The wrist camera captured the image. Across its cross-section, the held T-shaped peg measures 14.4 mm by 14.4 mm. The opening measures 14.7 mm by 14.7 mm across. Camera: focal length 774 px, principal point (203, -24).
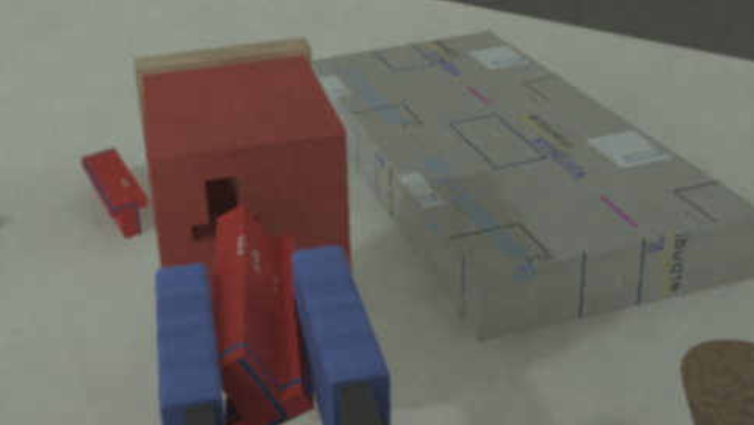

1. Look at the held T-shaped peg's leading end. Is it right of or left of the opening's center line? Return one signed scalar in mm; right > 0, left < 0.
3.9
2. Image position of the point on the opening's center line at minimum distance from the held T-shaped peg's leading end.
(226, 223)
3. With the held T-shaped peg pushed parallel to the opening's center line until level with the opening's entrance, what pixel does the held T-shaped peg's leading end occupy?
(245, 221)
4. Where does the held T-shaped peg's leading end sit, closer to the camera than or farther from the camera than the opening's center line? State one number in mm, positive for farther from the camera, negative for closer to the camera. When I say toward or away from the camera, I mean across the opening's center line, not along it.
4.4
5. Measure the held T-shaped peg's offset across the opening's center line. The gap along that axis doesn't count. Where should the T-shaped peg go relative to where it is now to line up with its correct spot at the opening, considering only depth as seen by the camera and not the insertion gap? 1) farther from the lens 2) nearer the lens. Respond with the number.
2
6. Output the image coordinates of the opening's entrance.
(223, 208)
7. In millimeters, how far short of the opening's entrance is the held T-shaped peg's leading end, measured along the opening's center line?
5.2 mm
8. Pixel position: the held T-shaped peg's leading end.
(249, 236)
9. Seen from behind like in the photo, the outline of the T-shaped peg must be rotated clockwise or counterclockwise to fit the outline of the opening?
clockwise
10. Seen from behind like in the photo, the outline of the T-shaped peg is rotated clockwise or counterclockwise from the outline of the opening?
counterclockwise
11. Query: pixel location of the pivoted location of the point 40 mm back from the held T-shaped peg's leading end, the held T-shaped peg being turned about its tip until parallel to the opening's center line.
(287, 392)
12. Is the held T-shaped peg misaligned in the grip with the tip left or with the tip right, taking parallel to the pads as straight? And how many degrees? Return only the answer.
Right, 7.3°
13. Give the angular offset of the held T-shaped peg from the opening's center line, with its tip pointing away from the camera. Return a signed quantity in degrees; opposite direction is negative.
2.4
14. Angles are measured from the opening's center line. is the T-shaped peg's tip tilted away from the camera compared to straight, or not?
yes
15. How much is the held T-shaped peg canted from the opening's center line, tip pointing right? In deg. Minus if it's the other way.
8.0
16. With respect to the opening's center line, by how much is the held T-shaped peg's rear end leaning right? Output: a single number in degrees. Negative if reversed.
-8.0
